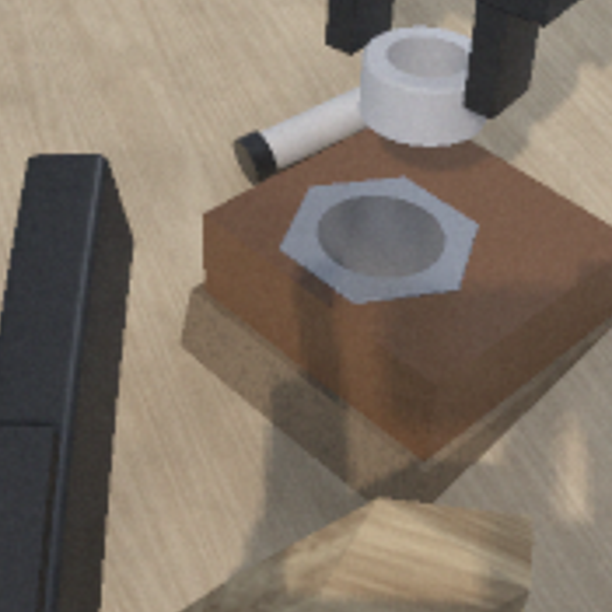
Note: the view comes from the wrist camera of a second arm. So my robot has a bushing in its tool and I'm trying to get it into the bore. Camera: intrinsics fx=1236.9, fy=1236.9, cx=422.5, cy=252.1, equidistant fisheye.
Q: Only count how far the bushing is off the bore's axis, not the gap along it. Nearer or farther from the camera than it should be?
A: farther
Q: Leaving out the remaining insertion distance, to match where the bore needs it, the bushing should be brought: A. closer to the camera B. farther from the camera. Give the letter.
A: A
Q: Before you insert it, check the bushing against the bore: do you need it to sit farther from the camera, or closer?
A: Closer
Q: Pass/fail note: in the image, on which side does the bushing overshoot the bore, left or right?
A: Right
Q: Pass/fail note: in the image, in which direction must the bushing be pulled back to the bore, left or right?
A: Left
